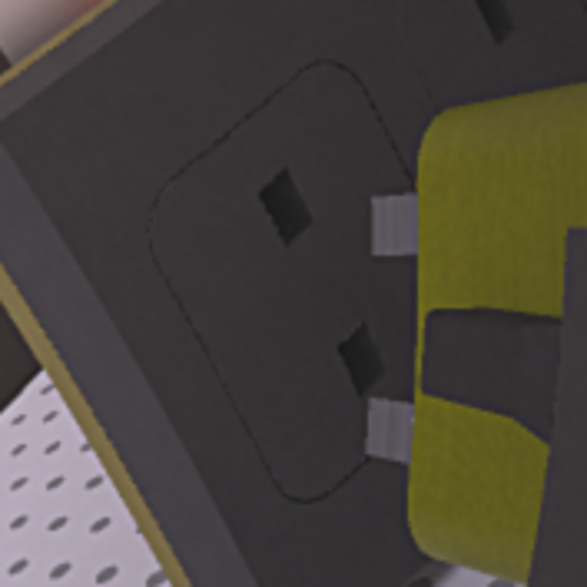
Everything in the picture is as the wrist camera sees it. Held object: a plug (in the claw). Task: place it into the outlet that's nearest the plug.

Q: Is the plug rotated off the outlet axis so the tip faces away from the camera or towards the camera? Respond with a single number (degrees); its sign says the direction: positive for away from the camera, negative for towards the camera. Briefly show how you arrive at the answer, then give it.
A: If it were straight, the plug would be seen about 39° from end-on
It's seen about 44° from end-on
Its rear end leans 44 - 39 = 5° away from the camera, so its tip points towards the camera
So: -5

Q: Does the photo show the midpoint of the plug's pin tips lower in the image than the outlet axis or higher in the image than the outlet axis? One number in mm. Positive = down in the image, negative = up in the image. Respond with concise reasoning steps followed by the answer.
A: Tip at [381, 325], outlet at [328, 285]
Gap along the axis ≈ 8.1 mm
Pushed straight in, it lands at [342, 318]
Its miss has a component of 30.9 px down in the image
Scale that way ≈ 8.54 px/mm
Offset = 30.9 / 8.54 = 3.6 mm
So: 3.6

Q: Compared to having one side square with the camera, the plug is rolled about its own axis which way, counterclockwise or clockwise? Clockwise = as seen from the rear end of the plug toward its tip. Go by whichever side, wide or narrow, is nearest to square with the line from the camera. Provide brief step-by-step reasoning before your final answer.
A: Across its tip, its midline runs from [375, 451] to [381, 198]
Square to the camera, that would run from [368, 452] to [387, 199]
So it's rolled about 4° counterclockwise
So: Counterclockwise

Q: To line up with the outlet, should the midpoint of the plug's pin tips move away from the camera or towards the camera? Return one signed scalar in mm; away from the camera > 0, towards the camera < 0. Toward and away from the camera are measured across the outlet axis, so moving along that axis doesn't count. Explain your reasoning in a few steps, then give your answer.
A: Tip at [381, 325], outlet at [328, 285]
Gap along the axis ≈ 8.1 mm
Pushed straight in, it lands at [342, 318]
Its miss has a component of 18.5 px away from the camera
Scale that way ≈ 6.38 px/mm
Offset = 18.5 / 6.38 = 2.9 mm
So: -2.9

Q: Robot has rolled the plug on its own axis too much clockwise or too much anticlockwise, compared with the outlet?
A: clockwise

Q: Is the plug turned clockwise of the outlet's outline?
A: Yes.
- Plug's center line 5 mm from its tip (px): [411, 327]
